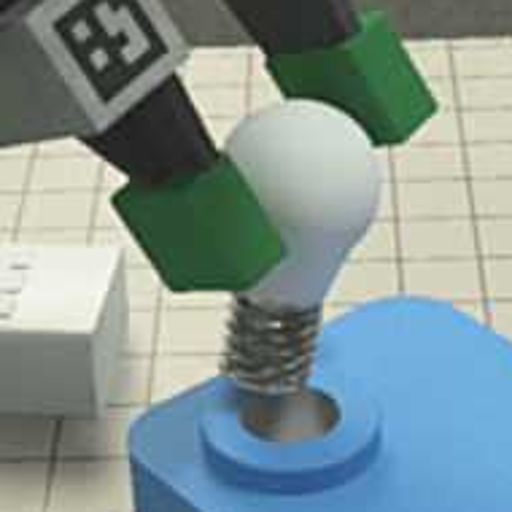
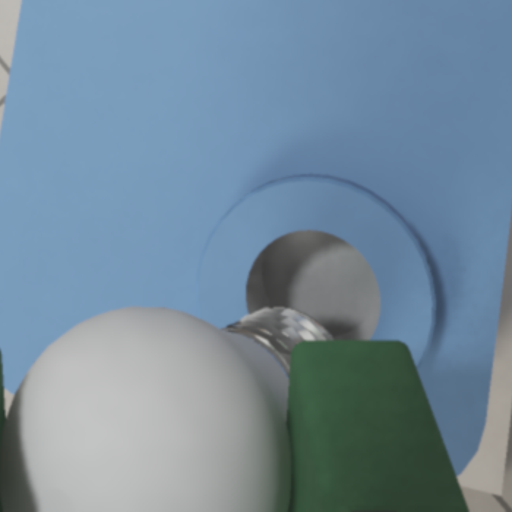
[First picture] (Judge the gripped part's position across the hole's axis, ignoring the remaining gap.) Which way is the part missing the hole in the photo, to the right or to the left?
It's missing it to the left.
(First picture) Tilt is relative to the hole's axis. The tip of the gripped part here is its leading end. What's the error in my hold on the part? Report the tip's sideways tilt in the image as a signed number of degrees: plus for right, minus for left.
-11.7°
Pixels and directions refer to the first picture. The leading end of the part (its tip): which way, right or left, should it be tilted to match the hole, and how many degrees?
Right, 11.7°
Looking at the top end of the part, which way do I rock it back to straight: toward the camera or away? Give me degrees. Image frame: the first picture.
Toward the camera, 13.2°
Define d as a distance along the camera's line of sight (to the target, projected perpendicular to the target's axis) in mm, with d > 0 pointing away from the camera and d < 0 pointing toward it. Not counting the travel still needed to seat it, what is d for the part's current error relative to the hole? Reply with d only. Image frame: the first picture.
6.8
